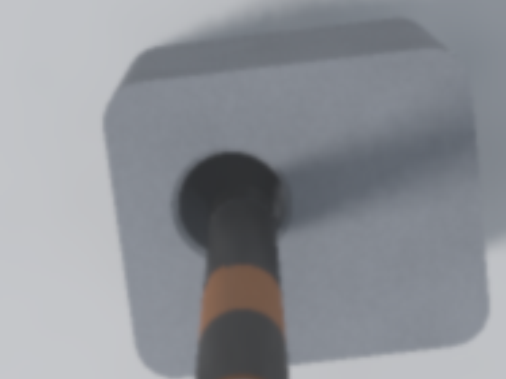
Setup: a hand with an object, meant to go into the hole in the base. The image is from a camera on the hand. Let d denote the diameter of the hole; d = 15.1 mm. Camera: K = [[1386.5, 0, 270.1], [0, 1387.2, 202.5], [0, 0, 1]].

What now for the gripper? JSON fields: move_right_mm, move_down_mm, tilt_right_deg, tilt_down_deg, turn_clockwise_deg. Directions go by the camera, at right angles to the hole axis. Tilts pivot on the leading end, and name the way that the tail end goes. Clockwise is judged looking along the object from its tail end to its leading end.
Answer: {"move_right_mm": -1.5, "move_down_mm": -1.2, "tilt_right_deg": 0, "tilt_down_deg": 0, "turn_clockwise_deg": 0}
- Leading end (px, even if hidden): [242, 214]
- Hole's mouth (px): [231, 205]
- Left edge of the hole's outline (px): [177, 206]
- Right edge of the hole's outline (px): [286, 205]
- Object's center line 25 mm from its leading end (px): [242, 265]
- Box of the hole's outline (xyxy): [177, 152, 286, 258]
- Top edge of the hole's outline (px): [231, 152]
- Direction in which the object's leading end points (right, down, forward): [-0.02, -0.24, 0.97]

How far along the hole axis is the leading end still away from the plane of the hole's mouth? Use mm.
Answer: Can't tell exactly when looking along the axis: roughly 0 to 16 mm. A side view would help.
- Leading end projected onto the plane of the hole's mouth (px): [242, 214]
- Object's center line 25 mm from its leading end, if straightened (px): [242, 264]
